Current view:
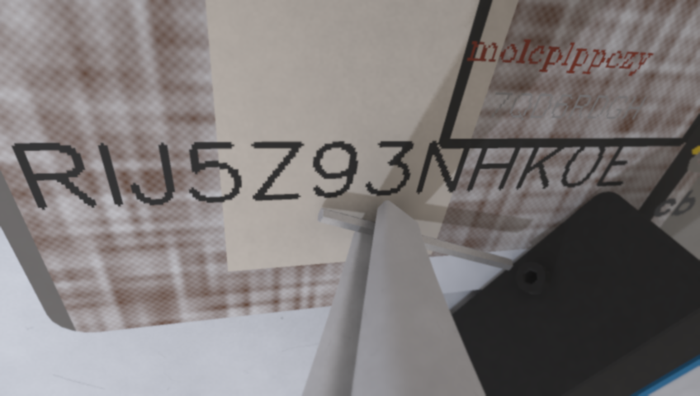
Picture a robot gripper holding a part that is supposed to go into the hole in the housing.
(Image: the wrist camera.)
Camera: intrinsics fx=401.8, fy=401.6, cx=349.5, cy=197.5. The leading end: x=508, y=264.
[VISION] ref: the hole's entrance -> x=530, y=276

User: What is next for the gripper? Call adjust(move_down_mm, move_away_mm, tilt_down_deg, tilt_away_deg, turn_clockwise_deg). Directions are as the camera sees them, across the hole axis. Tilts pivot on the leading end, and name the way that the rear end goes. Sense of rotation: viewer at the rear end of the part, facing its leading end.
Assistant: adjust(0.2, -3.0, -11, -10, -1)
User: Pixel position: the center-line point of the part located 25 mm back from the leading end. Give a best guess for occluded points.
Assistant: x=452, y=249
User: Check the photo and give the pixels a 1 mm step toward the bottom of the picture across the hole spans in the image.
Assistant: 2.8
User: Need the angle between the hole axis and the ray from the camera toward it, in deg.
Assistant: 32
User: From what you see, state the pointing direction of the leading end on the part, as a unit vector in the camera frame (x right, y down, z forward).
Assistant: [0.90, 0.26, 0.36]
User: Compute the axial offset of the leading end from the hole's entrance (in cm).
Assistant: 1.0
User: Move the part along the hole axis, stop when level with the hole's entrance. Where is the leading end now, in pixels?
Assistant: x=523, y=272
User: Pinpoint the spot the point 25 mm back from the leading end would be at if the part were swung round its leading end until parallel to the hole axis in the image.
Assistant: x=466, y=241
